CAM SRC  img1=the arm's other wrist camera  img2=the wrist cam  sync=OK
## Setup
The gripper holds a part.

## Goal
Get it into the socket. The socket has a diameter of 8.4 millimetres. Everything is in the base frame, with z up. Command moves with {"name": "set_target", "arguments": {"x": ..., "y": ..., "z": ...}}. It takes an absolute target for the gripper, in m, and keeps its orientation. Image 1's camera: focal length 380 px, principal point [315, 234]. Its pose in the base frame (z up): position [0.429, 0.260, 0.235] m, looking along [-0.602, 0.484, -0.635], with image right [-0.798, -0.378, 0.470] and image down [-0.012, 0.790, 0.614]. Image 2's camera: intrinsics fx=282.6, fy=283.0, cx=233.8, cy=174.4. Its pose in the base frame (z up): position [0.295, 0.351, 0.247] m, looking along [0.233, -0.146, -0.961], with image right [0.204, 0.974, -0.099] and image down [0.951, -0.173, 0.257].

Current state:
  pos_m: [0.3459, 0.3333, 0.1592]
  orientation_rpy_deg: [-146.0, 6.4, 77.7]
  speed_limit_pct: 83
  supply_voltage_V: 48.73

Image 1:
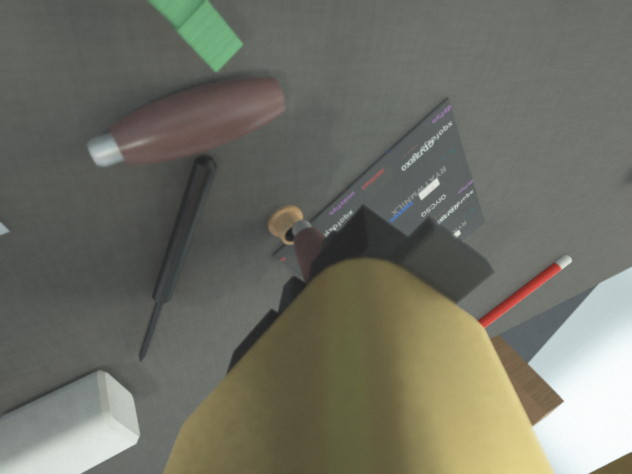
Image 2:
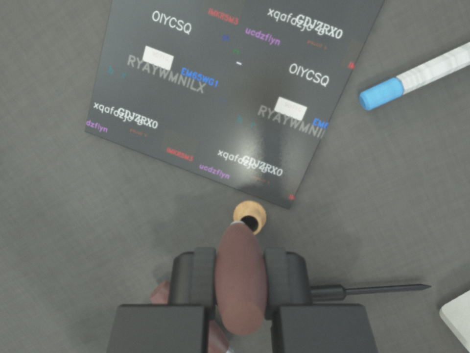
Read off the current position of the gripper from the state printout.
[0.3459, 0.3333, 0.1592]
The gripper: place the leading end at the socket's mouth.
{"name": "set_target", "arguments": {"x": 0.3459, "y": 0.3381, "z": 0.1583}}
